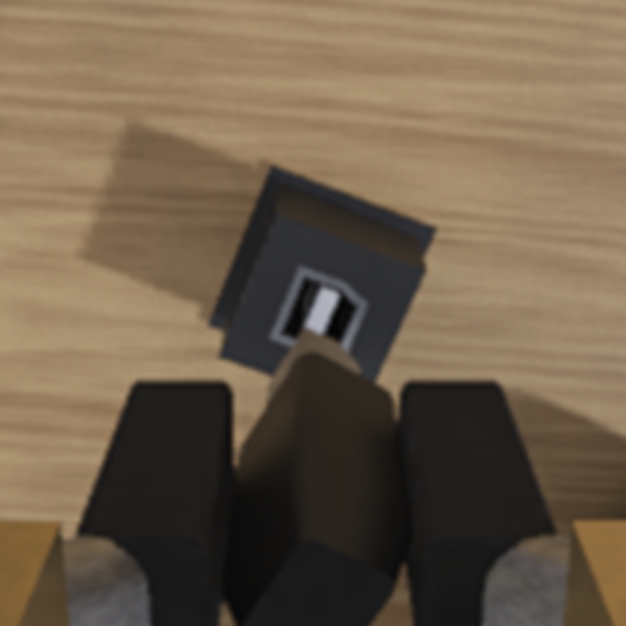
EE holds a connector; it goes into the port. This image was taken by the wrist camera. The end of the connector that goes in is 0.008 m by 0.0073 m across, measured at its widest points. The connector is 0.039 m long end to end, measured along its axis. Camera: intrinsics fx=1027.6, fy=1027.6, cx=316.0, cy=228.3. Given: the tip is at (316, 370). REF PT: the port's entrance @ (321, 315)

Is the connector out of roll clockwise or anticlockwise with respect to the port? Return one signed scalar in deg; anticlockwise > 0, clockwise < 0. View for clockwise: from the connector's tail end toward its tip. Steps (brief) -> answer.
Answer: Across its tip, its midline runs from (286, 354) to (345, 386)
Matched to the port, that would run from (284, 358) to (348, 381)
So it's rolled about 9° clockwise
Final answer: -9

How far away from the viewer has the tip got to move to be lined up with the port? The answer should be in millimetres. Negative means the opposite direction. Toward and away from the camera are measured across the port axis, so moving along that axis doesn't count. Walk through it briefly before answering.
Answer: Tip at (316, 370), port at (321, 315)
Gap along the axis ≈ 17.6 mm
Pushed straight in, it lands at (316, 307)
Its miss has a component of 8.5 px toward the viewer
Scale that way ≈ 7.51 px/mm
Offset = 8.5 / 7.51 = 1.1 mm
Final answer: 1.1
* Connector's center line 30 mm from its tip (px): (316, 537)
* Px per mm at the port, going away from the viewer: 7.5
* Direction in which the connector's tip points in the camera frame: [0.00, -0.31, 0.95]
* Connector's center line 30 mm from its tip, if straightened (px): (316, 537)
